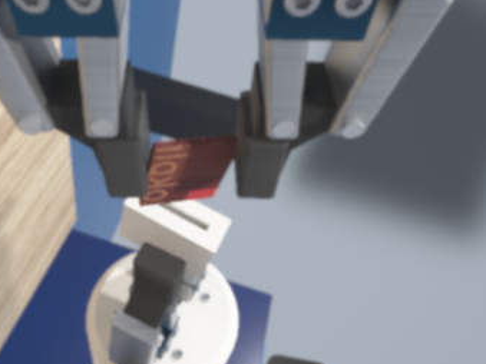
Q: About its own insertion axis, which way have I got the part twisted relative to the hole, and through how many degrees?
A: Counterclockwise, through 42 degrees.

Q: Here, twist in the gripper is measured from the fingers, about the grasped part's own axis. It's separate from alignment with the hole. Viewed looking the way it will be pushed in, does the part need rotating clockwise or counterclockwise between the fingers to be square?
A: clockwise

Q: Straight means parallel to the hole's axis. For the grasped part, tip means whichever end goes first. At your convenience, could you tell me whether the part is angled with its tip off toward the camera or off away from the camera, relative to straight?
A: Away

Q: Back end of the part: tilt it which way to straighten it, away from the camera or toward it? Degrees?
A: Away from the camera, 5°

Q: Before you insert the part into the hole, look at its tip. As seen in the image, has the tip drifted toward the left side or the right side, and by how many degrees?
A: The left side, 2 degrees

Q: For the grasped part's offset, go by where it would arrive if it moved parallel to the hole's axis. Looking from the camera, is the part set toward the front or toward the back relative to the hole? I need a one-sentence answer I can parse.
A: It is set toward the front.

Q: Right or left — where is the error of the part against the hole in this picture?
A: Left

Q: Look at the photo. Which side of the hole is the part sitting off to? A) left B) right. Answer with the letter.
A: A

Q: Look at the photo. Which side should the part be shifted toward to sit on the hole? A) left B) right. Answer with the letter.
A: B
